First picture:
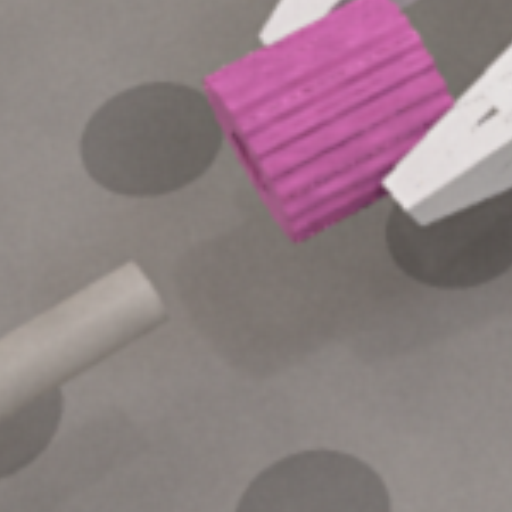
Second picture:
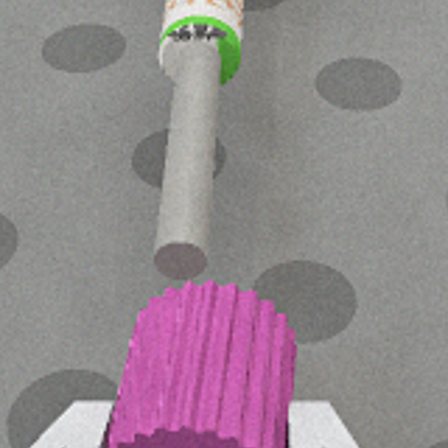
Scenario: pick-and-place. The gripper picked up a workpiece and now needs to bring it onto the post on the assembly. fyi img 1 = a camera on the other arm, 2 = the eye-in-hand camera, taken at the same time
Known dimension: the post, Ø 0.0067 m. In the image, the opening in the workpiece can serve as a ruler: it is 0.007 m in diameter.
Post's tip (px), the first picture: (150, 290)
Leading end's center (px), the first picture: (249, 162)
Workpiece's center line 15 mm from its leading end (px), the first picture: (384, 90)
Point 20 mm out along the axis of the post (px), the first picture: (327, 183)
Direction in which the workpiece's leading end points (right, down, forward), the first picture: [-0.83, 0.48, -0.28]
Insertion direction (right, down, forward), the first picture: [-0.78, 0.52, -0.34]
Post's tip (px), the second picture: (180, 260)
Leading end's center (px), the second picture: (215, 340)
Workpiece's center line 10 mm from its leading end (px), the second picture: (203, 413)
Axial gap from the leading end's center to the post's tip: 14.8 mm
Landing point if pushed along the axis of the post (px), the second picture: (220, 245)
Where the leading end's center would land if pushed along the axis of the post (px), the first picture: (116, 240)
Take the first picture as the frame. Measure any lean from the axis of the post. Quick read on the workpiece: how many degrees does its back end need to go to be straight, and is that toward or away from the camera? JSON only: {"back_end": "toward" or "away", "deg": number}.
{"back_end": "away", "deg": 4}
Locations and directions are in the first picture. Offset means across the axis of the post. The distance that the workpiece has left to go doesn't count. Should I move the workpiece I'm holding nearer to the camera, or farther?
I should move it nearer.
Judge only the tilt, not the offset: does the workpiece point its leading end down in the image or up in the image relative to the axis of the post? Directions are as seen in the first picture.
Up
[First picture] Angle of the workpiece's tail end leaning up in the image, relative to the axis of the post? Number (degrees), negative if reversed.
-3
